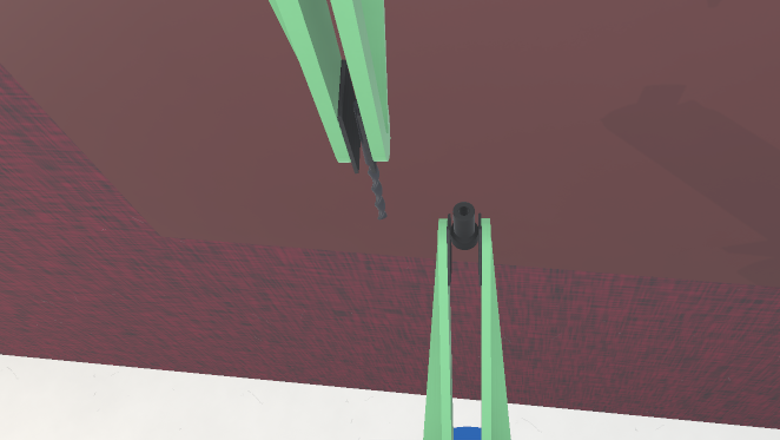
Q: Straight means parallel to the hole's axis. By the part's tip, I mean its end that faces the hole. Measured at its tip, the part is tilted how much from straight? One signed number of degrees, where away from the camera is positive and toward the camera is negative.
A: -3°
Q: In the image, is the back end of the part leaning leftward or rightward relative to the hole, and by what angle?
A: Rightward, 2°
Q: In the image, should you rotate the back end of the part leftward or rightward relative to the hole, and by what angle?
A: Leftward, 2°
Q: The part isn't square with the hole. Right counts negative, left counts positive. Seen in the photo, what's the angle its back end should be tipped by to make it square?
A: 2°
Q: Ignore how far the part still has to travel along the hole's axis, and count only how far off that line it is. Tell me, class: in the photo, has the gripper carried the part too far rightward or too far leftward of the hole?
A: It has carried it too far leftward.
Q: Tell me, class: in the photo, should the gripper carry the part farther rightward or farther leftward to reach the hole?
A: It should carry it farther rightward.
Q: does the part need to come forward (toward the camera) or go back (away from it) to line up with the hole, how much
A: back, 13 mm
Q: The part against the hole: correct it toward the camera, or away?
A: away
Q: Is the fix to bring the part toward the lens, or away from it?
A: Away from the lens, 13 mm.
